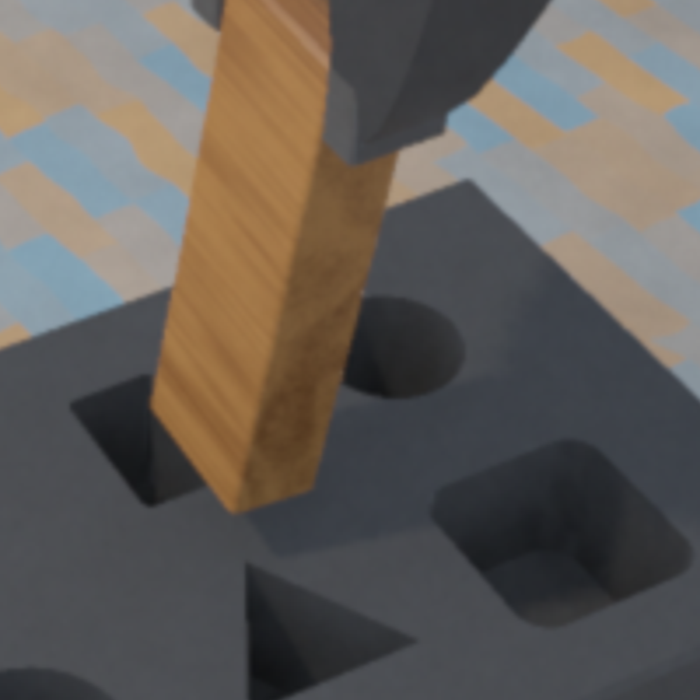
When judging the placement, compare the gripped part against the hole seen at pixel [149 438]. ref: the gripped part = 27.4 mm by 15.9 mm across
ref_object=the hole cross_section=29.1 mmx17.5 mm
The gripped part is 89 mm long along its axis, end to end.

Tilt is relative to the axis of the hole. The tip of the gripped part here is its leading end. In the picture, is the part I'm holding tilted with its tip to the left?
Yes
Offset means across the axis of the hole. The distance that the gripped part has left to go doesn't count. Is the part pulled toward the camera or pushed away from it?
pulled
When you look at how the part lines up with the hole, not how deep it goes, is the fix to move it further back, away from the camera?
Yes
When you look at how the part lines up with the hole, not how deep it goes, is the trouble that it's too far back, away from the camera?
No
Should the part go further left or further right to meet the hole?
left
